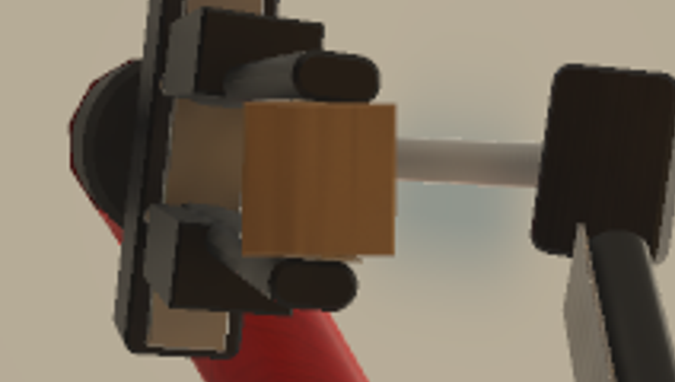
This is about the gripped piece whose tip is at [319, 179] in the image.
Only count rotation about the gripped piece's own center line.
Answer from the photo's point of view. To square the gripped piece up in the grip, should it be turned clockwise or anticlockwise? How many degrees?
6° clockwise
